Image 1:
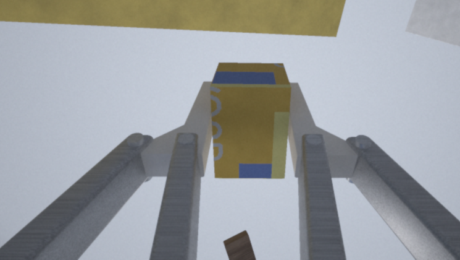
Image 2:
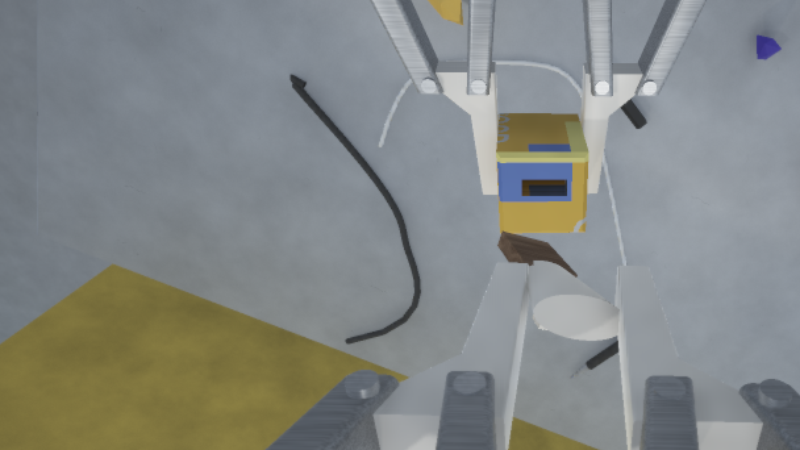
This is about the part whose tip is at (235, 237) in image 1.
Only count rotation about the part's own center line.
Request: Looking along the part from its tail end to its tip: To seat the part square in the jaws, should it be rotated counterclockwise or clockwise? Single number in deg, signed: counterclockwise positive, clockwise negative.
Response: 19
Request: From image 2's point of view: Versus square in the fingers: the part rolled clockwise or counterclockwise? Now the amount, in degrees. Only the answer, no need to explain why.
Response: 19° clockwise
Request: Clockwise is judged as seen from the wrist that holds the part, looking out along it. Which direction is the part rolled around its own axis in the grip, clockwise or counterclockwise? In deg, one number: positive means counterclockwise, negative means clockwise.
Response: -19
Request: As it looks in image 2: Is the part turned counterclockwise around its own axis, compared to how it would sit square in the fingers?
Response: no
